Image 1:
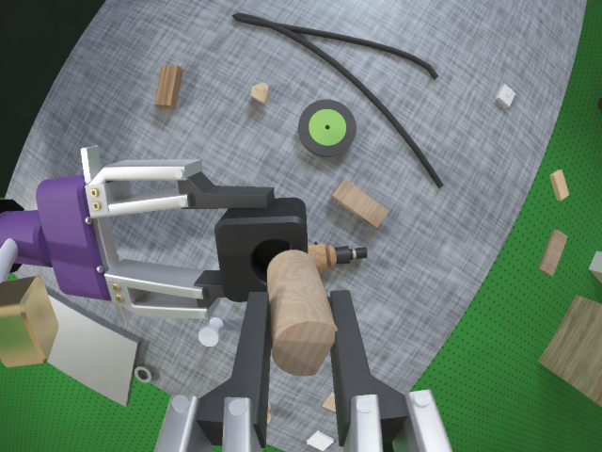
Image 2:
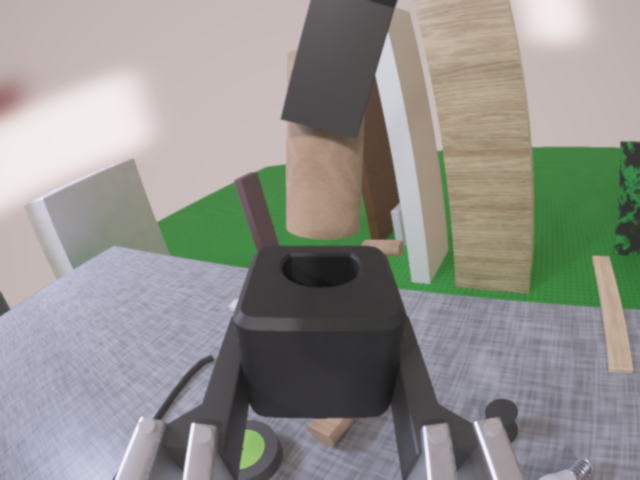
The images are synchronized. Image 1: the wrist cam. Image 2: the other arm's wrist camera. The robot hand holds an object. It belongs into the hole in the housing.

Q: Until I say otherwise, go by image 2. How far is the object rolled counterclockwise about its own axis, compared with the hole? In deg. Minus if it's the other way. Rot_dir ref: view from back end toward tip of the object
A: -24
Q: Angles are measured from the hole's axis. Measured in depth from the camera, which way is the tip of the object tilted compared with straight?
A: Toward the camera
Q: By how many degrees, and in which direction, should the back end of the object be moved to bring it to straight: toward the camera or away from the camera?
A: 6°, toward the camera
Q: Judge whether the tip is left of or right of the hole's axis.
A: Right
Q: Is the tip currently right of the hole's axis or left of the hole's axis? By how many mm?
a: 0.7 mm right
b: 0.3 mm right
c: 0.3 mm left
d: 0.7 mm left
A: a
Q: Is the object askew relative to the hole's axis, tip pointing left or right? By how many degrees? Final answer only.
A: Left, 1°
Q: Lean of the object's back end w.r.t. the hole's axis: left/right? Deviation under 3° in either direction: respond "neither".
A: neither
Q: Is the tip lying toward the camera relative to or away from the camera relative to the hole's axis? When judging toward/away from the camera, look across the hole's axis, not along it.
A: Away
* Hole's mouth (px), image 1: (275, 264)
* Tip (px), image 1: (292, 273)
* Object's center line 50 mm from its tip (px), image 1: (307, 344)
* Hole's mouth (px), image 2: (320, 264)
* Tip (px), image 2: (323, 227)
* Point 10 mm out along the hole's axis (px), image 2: (320, 235)
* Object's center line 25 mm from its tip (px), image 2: (324, 147)
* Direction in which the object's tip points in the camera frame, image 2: [-0.02, 0.95, 0.31]
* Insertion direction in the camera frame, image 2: [0.00, 0.91, 0.42]
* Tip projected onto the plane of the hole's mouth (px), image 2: (323, 252)
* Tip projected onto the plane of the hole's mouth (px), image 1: (292, 264)
